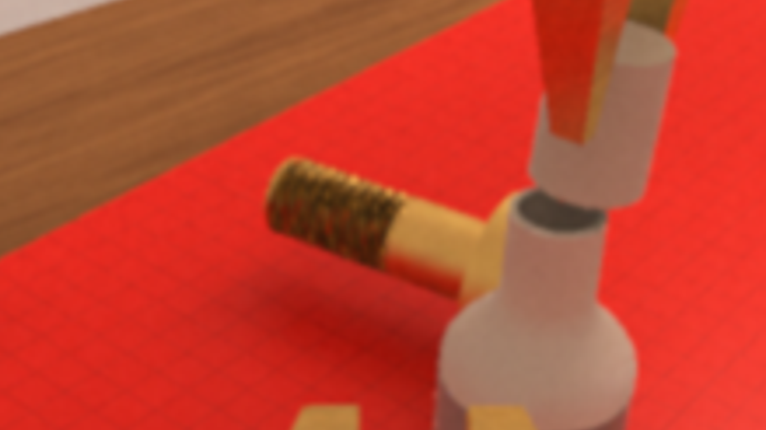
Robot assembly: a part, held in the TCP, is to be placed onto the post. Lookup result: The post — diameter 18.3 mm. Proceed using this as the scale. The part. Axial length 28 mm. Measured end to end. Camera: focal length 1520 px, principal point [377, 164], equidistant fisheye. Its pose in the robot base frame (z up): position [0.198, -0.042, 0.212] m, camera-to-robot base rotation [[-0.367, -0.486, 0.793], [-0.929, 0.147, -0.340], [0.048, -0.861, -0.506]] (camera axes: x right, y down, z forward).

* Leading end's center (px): [586, 180]
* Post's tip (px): [558, 210]
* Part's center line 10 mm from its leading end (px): [596, 131]
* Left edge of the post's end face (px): [509, 203]
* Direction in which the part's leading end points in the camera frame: [-0.12, 0.88, 0.46]
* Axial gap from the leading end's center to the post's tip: 4.9 mm
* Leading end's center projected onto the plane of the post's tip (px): [583, 203]
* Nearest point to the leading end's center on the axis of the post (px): [561, 187]

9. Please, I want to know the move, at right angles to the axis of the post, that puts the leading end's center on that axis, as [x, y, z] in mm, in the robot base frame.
[-0.8, 5.6, 0.0]

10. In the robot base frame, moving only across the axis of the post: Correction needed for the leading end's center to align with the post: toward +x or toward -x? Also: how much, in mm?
0.8 mm -x

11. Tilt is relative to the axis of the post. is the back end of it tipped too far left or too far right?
right

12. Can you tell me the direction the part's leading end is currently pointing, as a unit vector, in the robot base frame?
[-0.02, 0.09, -1.00]

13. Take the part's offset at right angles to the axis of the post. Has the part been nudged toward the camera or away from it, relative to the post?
Away from it

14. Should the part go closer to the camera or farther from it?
Closer
